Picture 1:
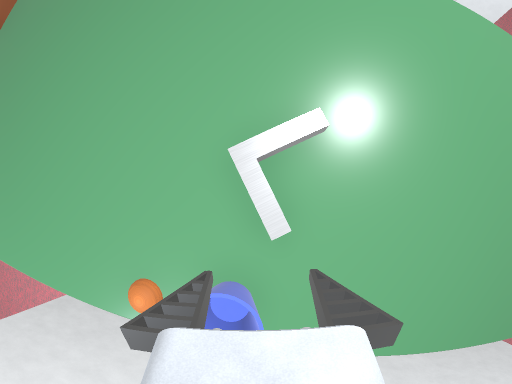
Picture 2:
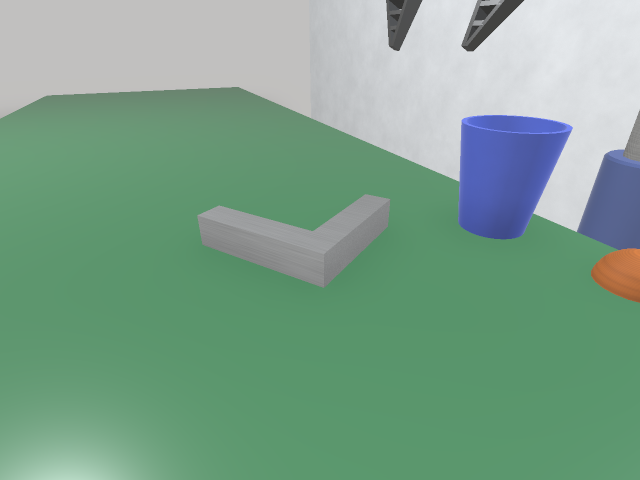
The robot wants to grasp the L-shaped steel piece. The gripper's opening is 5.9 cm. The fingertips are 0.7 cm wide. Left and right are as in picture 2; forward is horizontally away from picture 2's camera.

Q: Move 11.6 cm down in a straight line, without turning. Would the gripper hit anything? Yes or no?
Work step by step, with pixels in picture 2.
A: Path of the gripper's tip: (427, 48) to (408, 209)
Height above the table: 13.4 cm to 1.8 cm
After 9.0 cm, a finger hits the cup at (489, 130).
Answer: Yes
